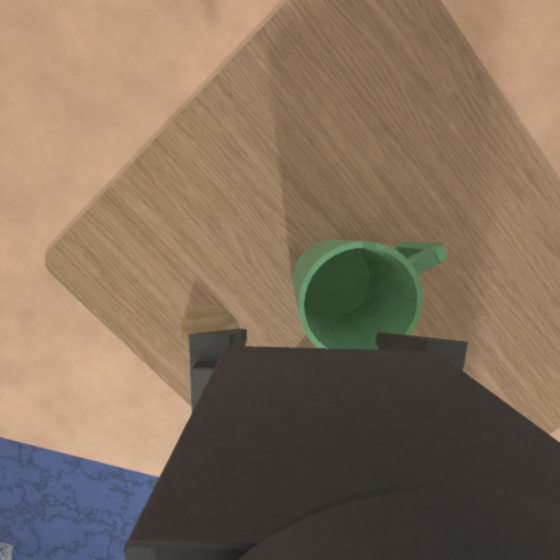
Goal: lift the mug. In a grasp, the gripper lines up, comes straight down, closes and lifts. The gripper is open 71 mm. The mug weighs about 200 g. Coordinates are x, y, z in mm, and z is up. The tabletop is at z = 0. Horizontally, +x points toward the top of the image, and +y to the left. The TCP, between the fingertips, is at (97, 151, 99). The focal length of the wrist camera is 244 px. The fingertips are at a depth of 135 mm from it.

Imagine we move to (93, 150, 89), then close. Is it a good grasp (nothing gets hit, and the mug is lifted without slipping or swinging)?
No

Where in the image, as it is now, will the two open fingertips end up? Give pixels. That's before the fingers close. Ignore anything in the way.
(252, 334) and (371, 338)

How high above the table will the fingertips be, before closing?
89 mm

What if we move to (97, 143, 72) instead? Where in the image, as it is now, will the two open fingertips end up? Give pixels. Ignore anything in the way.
(265, 318) and (372, 321)

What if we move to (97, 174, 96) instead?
(208, 332) and (334, 336)

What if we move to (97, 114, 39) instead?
(304, 305) and (393, 307)

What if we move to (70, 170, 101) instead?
(215, 381) and (341, 385)
